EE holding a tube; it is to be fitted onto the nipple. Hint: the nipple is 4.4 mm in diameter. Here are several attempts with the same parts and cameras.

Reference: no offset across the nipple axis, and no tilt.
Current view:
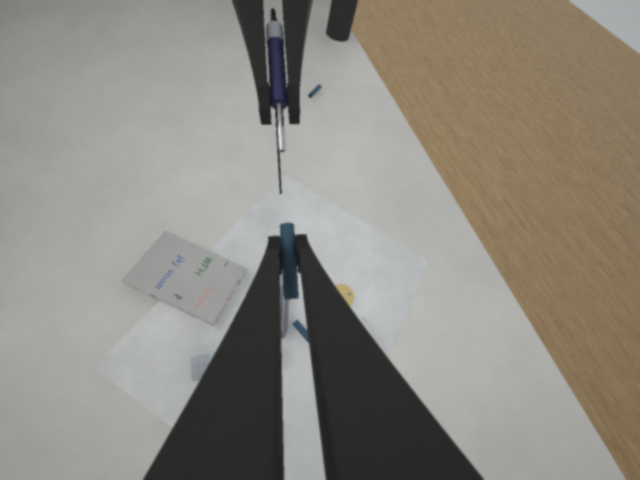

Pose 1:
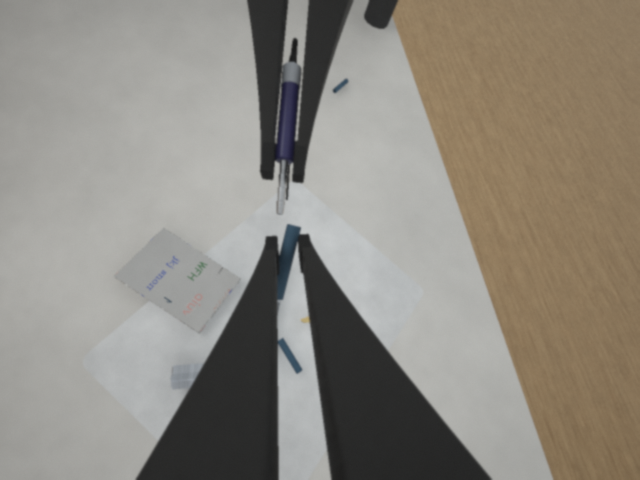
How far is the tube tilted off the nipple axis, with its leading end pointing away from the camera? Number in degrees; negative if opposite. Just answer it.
-8

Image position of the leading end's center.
[294, 225]

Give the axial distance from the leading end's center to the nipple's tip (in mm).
4.9 mm

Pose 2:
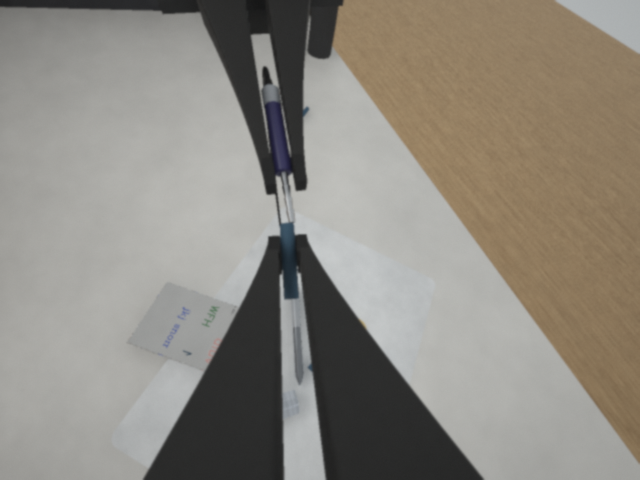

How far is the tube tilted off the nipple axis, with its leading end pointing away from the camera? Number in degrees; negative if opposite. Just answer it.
-1

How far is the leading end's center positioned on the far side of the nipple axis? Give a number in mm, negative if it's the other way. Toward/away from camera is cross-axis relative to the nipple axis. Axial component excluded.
-0.2

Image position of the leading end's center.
[286, 224]

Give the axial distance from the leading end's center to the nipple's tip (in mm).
0.5 mm

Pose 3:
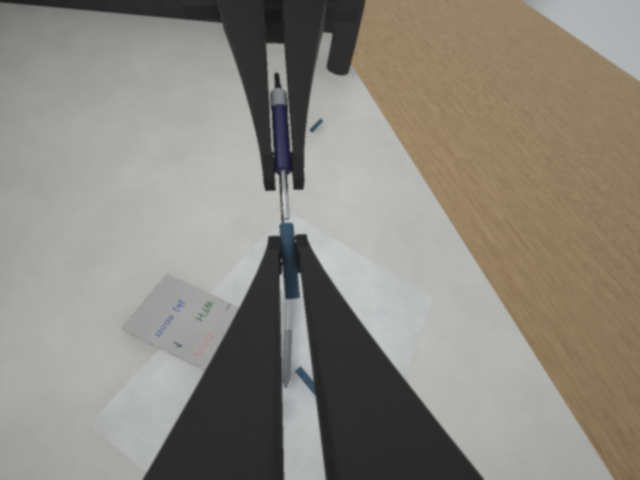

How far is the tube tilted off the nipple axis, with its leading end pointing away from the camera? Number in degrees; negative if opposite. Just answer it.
-1

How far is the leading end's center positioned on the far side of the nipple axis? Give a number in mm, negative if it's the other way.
-4.3

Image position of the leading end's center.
[286, 224]

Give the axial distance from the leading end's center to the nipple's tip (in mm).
4.4 mm

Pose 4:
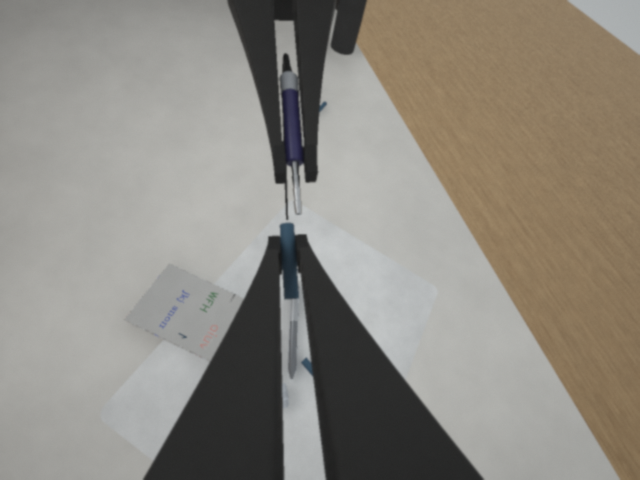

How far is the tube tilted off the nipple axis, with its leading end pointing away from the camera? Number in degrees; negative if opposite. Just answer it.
0

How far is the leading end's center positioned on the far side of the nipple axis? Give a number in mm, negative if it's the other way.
3.6

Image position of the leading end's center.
[286, 224]

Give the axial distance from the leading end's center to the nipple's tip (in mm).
3.8 mm

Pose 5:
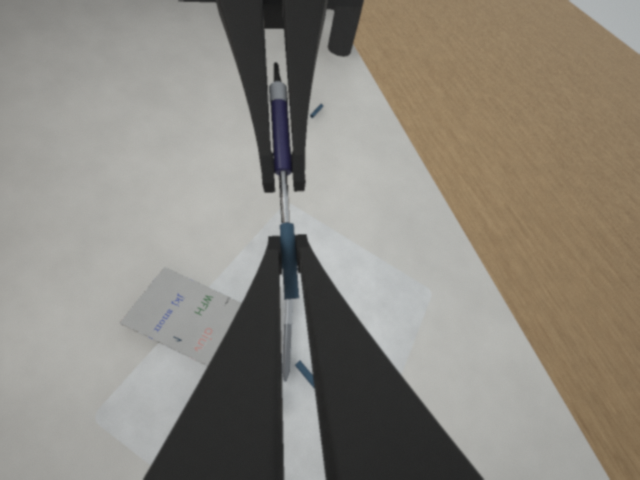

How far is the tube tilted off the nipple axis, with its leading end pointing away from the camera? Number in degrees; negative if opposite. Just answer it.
0

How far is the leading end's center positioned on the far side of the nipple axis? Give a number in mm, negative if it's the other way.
0.0

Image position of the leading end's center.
[286, 224]

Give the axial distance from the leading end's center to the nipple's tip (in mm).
0.7 mm

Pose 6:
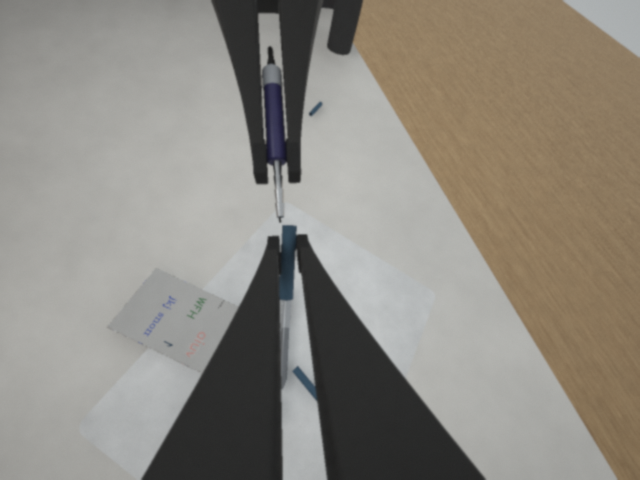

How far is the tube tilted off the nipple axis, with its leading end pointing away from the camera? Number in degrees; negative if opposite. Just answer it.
-17

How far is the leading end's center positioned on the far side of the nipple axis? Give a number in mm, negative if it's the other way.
10.1

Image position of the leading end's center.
[289, 225]

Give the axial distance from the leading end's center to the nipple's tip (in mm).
1.2 mm

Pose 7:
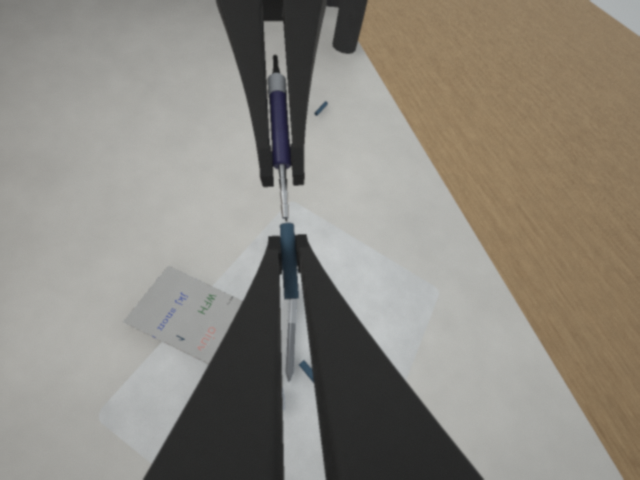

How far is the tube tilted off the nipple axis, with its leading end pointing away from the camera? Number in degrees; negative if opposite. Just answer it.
0

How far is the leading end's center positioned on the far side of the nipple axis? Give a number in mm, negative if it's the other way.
4.7

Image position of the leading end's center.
[286, 224]

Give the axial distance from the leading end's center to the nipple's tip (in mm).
2.0 mm
